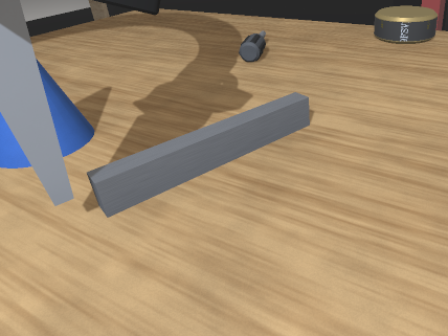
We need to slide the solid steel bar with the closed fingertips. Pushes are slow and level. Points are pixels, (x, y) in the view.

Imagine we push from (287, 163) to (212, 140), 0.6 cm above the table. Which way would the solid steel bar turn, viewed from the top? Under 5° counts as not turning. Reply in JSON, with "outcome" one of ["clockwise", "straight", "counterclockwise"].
{"outcome": "counterclockwise"}
